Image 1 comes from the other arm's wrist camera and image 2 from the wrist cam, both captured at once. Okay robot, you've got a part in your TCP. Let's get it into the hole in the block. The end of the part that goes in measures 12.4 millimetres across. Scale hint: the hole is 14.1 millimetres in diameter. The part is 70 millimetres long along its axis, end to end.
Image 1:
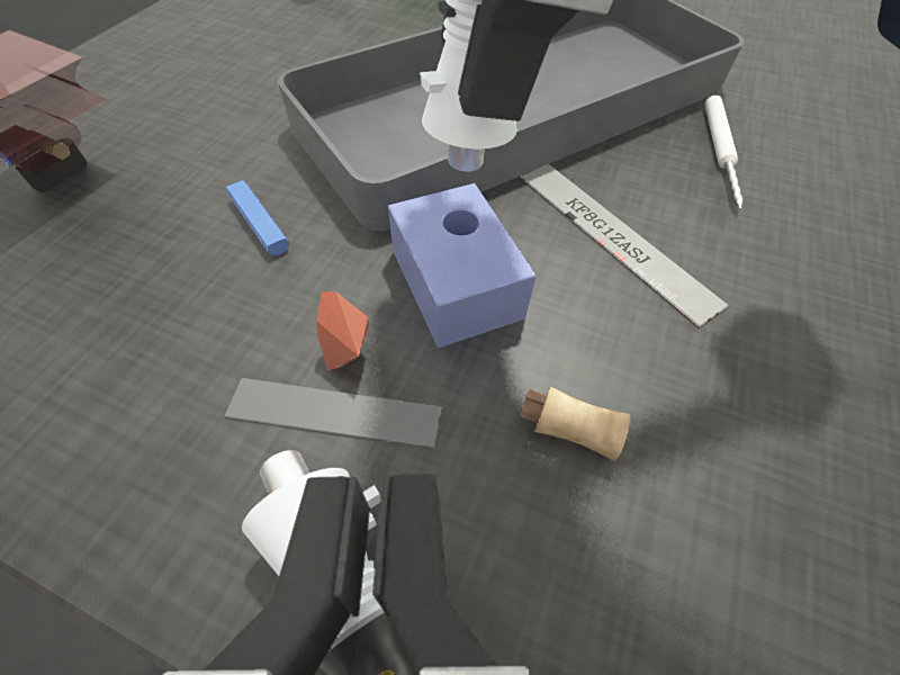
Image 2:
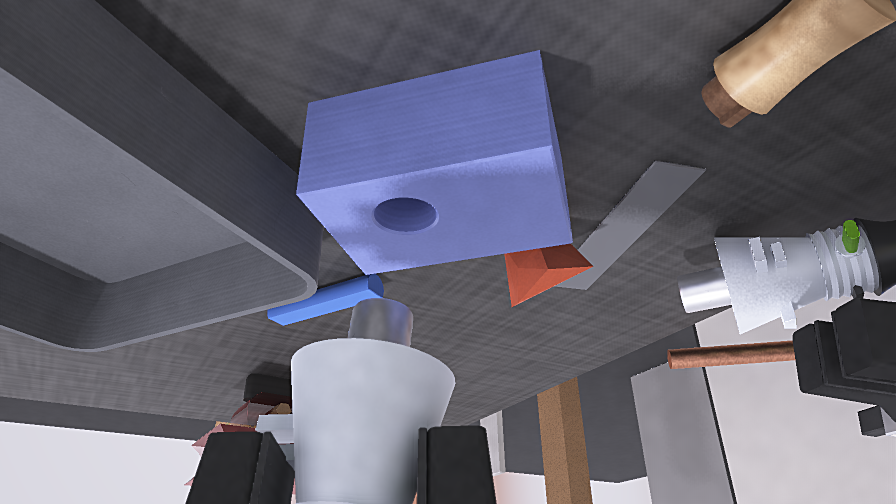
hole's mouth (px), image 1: (461, 221)
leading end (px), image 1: (465, 162)
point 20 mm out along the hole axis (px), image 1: (463, 178)
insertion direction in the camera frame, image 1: [-0.02, 0.56, 0.83]
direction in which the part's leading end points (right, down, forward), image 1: [-0.08, 0.64, 0.77]
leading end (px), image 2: (383, 312)
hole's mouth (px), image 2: (405, 217)
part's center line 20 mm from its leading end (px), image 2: (368, 407)
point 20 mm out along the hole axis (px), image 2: (403, 297)
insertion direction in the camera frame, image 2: [-0.02, -0.86, 0.50]
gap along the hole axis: 23.8 mm
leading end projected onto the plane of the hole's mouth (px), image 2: (387, 214)
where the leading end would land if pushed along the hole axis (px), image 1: (462, 214)
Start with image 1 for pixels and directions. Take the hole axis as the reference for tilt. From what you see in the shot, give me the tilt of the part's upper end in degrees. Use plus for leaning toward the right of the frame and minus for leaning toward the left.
3°
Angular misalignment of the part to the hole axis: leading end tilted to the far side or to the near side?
near side
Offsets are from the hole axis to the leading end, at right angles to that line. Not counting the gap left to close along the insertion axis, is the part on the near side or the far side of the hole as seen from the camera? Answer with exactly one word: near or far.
far
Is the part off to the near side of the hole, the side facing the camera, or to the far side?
far
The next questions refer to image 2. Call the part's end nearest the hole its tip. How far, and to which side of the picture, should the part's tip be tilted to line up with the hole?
6° to the left
